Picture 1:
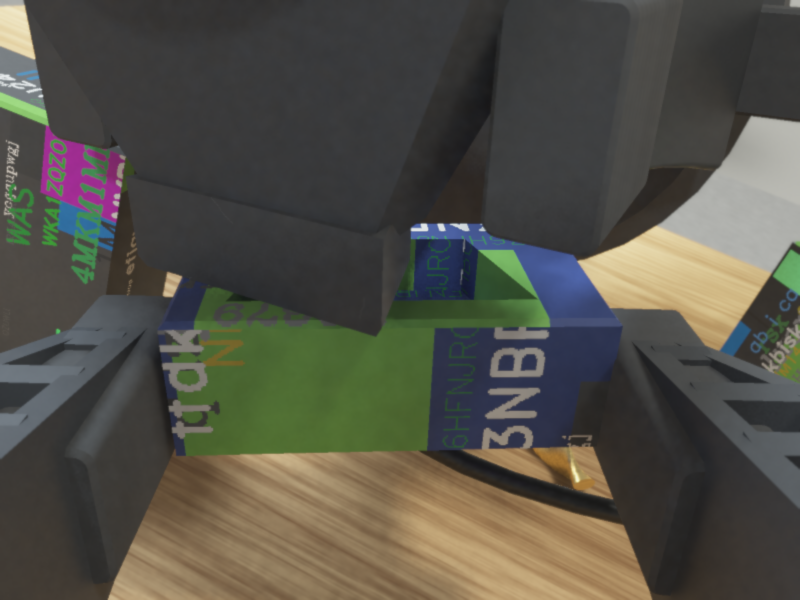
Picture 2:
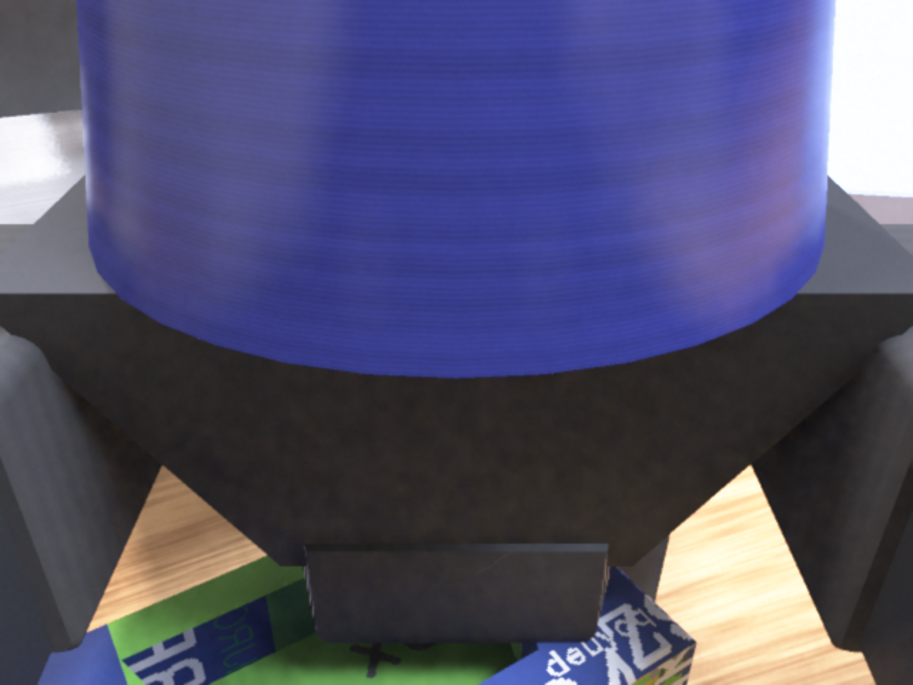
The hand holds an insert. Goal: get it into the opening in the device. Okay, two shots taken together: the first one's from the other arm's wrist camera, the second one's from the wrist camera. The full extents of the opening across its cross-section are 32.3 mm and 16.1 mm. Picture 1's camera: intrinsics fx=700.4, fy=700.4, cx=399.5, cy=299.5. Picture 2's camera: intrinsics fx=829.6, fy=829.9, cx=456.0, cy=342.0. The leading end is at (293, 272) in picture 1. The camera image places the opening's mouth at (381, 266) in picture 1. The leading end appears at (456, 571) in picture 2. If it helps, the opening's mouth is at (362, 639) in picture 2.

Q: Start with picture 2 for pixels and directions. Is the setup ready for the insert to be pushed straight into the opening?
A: Not yet. Turn the insert 32.6° counterclockwise, as seen from its rear end. Move the insert 8 mm left and 6 mm to the near side. Then slide it straight in.
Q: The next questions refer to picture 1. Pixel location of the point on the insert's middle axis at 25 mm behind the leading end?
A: (283, 30)
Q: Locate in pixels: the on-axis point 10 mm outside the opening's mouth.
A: (382, 181)
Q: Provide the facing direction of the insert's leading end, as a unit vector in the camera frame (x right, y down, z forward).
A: [-0.03, 0.88, 0.47]
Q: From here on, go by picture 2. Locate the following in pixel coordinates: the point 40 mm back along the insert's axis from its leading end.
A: (456, 88)
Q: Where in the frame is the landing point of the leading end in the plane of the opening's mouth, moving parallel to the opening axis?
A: (456, 572)
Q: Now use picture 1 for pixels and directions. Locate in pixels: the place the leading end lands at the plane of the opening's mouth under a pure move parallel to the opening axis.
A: (293, 273)
